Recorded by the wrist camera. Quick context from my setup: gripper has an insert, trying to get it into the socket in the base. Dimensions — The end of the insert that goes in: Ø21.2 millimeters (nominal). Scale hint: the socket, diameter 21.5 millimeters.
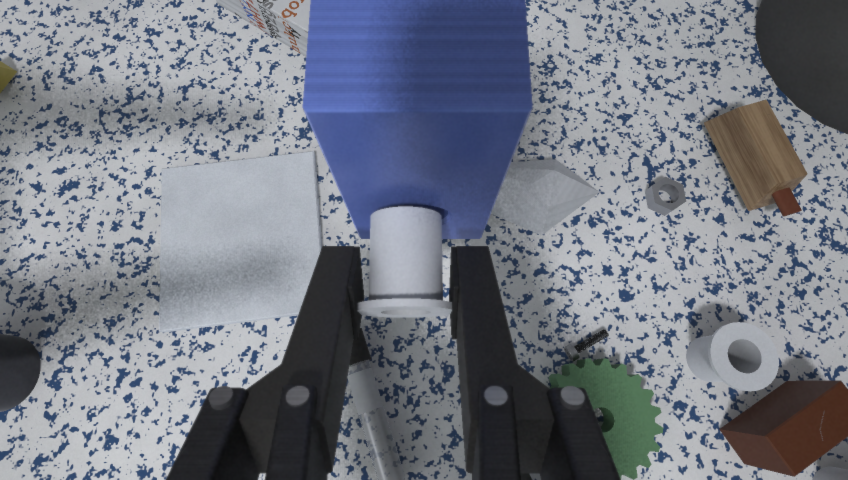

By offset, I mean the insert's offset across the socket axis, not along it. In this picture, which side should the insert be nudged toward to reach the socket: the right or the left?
It should be nudged toward the right.
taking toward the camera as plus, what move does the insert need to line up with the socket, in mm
-8 mm
